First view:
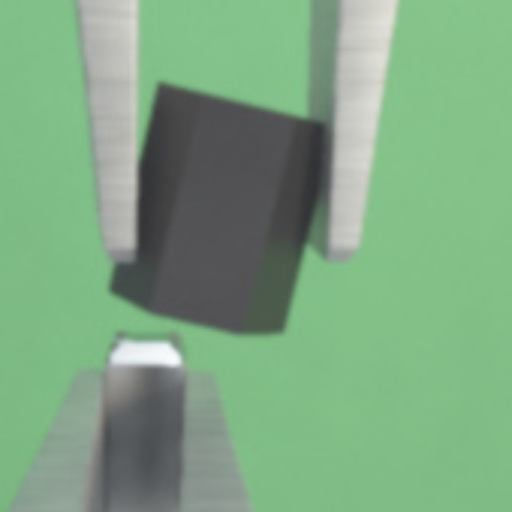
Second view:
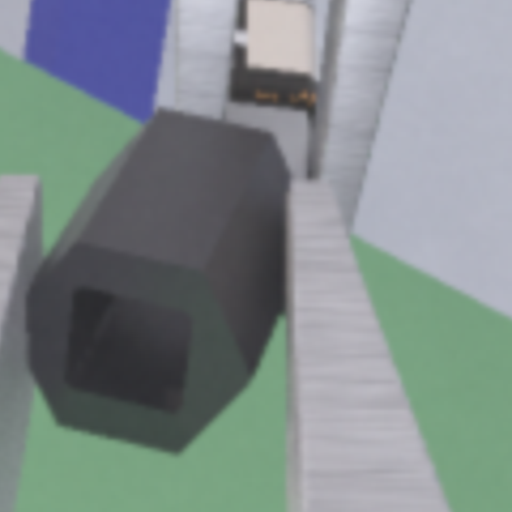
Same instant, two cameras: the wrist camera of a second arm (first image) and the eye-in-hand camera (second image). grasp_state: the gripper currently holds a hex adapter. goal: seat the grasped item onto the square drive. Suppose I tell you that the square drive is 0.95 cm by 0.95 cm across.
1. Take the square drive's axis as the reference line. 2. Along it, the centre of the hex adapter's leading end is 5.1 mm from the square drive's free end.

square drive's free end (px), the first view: (146, 337)
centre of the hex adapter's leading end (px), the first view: (195, 314)
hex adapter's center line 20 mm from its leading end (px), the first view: (238, 142)
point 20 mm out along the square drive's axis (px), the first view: (148, 171)
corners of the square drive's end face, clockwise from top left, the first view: (116, 329), (179, 330), (178, 345), (112, 344)
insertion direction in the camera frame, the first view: [-0.03, 0.98, 0.20]
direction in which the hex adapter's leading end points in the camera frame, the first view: [-0.24, 0.96, 0.11]
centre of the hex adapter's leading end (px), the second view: (205, 204)
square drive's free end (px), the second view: (257, 279)
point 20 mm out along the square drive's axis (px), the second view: (256, 391)
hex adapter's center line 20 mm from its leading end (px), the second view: (143, 320)
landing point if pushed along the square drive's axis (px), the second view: (206, 180)
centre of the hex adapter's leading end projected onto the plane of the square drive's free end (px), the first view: (195, 357)
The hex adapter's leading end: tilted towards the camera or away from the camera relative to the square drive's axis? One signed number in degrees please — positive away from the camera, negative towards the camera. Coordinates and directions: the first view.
-4.1
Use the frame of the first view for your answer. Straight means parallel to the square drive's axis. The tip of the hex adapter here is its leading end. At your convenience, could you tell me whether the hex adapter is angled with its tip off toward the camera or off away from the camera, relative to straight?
Toward
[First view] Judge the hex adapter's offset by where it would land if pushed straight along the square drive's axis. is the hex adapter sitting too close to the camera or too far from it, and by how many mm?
too close to the camera, 9.7 mm
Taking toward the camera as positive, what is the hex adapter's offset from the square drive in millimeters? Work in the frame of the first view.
9.7 mm
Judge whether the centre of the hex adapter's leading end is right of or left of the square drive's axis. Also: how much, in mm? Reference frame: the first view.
right, 5.7 mm
